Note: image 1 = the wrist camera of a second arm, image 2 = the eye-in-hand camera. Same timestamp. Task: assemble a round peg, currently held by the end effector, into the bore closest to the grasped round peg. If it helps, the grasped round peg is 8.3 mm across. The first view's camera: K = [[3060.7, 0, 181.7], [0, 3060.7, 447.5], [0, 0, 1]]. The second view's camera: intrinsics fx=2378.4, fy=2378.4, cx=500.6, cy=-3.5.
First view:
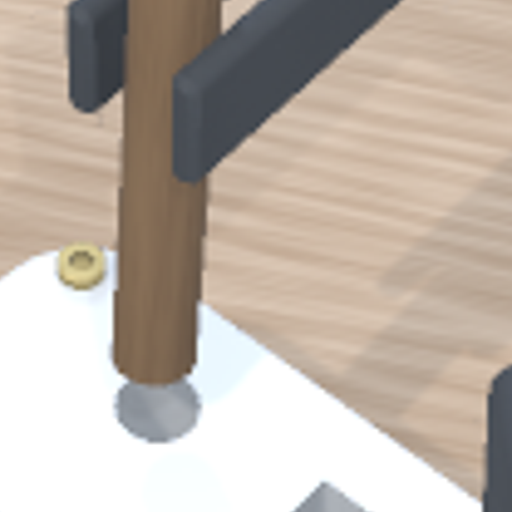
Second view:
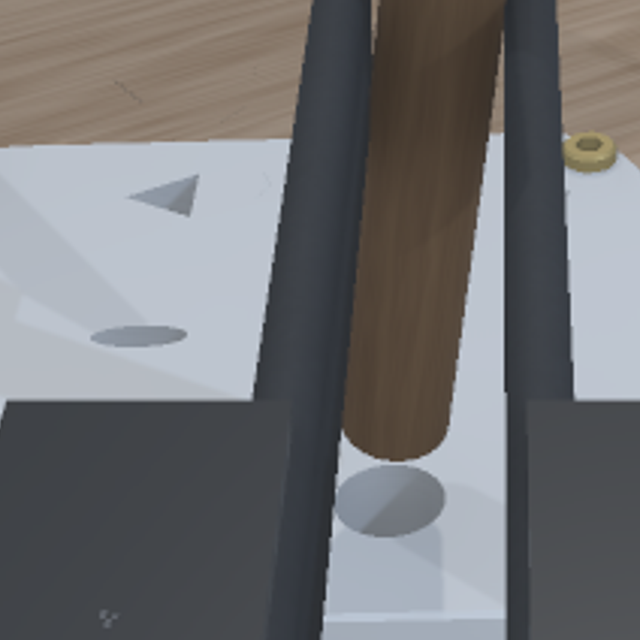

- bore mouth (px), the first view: [157, 406]
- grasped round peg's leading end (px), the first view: [153, 361]
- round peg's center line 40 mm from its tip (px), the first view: [174, 25]
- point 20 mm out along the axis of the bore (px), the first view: [162, 288]
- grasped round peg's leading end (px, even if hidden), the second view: [394, 422]
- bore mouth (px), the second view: [389, 500]
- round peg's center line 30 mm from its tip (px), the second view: [428, 128]
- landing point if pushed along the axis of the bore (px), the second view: [398, 499]
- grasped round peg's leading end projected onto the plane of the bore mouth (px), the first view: [152, 403]
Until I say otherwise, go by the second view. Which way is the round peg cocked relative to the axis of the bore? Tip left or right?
left
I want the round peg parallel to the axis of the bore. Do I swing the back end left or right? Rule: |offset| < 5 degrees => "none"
left
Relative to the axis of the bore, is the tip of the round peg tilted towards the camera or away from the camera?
away
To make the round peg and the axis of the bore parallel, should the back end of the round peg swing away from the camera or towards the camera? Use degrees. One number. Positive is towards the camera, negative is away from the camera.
-12
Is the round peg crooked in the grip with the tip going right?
no
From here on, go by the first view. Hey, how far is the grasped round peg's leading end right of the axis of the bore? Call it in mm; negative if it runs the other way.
-0.6
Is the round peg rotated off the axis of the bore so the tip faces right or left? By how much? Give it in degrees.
left, 1 degree
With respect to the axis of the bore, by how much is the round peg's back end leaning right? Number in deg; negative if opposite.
1
